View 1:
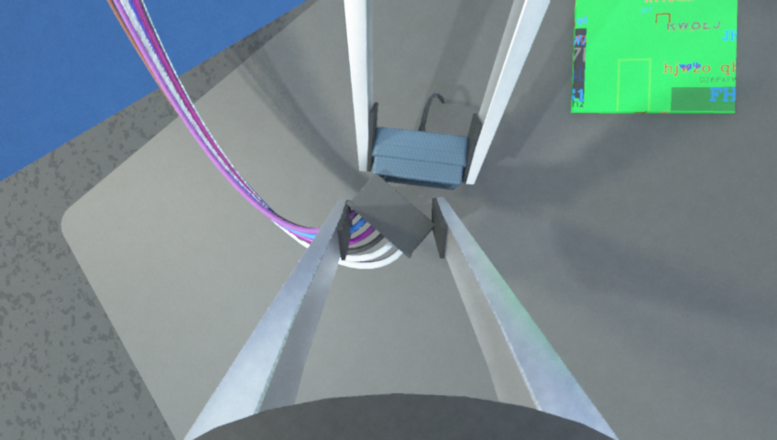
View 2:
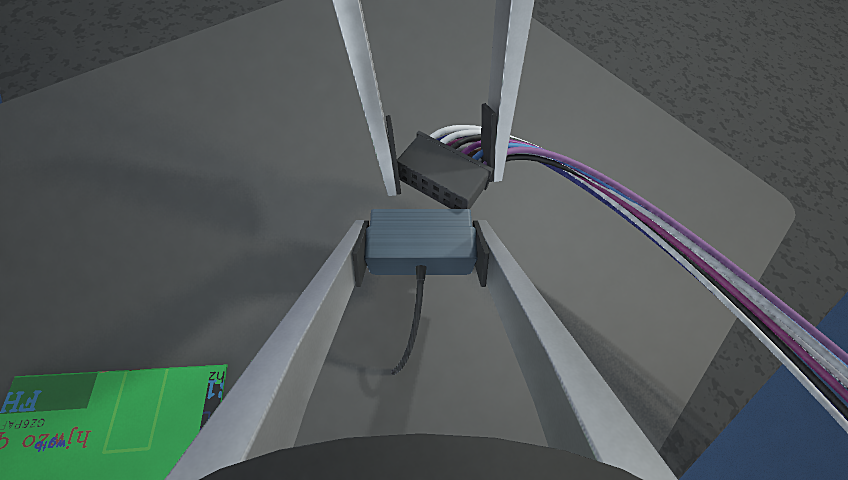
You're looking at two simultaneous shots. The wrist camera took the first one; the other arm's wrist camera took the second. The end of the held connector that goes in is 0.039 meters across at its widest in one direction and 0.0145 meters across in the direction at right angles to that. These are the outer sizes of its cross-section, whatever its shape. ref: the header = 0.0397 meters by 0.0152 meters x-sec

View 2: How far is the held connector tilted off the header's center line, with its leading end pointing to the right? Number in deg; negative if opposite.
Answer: -33.8

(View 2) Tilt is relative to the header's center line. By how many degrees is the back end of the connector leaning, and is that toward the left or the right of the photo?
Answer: 33.8°, toward the right.

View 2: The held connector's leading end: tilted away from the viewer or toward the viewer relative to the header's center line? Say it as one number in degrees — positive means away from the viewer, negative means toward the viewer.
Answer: -1.6

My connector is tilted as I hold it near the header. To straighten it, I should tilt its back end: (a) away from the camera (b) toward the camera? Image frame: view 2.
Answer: b

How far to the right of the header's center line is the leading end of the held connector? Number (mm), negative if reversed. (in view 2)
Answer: 4.5

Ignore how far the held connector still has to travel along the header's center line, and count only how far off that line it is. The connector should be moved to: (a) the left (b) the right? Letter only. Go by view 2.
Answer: a

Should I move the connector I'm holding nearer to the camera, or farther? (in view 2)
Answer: I should move it farther.

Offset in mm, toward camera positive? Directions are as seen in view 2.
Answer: 8.7 mm

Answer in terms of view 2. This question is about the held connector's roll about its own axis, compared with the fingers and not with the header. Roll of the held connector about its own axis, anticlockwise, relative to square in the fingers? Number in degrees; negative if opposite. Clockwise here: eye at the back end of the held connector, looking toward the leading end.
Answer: 0.8
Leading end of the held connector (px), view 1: [405, 200]
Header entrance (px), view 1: [415, 182]
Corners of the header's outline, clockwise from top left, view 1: [377, 175], [455, 184], [450, 189], [379, 180]
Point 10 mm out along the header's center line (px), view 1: [413, 201]
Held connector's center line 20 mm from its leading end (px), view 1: [379, 229]
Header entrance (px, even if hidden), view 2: [420, 218]
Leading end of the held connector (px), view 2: [430, 189]
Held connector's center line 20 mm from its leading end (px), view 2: [453, 160]
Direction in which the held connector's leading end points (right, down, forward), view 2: [-0.56, 0.75, -0.35]
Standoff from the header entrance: 11.0 mm
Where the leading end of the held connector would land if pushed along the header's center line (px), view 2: [430, 209]
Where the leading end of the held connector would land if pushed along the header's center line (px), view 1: [407, 178]
